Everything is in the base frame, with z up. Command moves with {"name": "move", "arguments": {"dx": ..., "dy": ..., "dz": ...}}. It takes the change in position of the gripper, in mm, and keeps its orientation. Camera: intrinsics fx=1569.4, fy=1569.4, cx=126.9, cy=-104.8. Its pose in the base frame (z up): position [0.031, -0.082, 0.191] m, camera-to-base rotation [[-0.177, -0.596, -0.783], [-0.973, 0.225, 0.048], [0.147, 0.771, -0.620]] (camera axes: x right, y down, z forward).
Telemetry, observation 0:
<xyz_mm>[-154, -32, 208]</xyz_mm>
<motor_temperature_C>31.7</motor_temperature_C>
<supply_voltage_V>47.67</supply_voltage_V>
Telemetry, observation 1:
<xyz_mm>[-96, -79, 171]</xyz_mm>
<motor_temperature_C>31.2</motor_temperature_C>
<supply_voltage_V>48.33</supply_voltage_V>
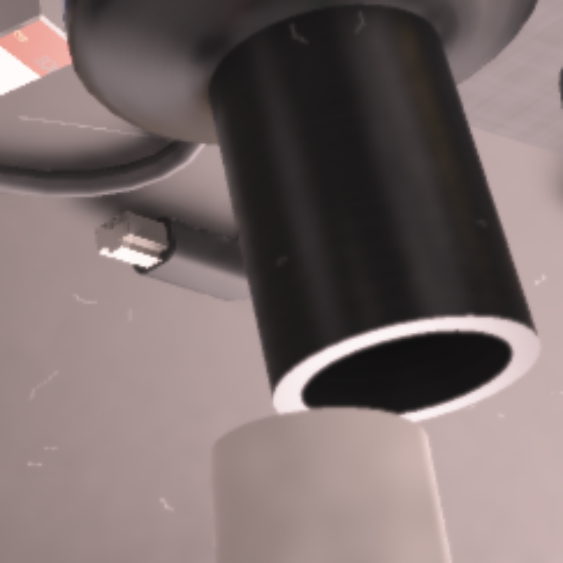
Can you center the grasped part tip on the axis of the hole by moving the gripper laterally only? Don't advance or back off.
{"name": "move", "arguments": {"dx": -10, "dy": -9, "dz": 0}}
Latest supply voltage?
48.33 V
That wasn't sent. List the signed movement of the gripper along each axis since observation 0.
[58, -47, -37]
